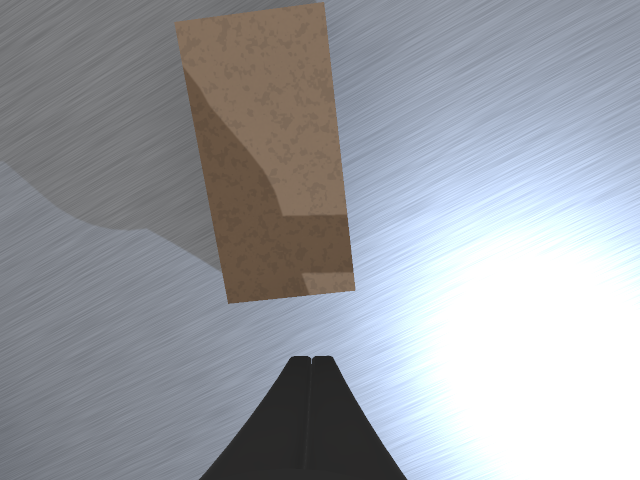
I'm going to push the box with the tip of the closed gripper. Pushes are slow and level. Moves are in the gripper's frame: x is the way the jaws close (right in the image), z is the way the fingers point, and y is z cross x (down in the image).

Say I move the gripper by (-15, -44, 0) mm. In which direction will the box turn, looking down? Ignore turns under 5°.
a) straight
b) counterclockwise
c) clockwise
c
